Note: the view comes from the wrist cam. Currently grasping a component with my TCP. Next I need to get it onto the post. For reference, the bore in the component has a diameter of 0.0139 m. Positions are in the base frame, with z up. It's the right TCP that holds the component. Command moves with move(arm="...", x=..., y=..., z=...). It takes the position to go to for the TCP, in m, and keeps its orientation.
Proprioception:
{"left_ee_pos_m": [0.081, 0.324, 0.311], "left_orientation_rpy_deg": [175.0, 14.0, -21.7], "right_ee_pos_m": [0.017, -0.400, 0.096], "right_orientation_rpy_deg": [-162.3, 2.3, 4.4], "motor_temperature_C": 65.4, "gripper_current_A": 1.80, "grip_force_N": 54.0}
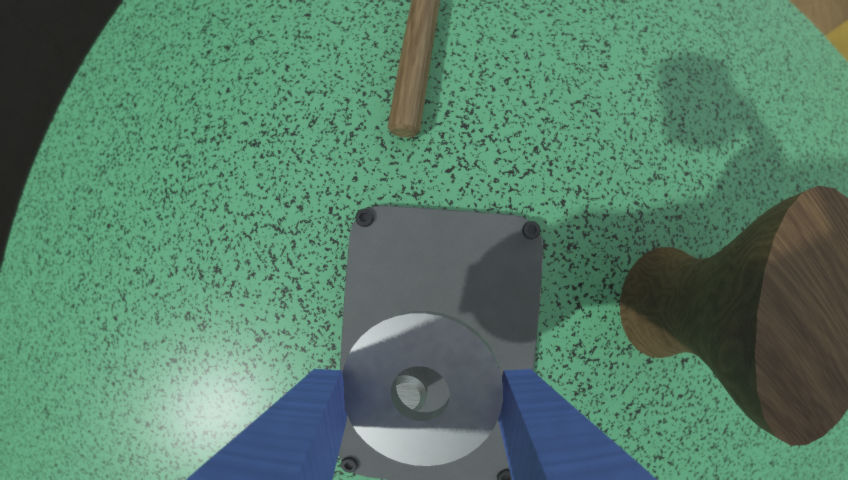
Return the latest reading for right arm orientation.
[-162.3, 2.3, 4.4]
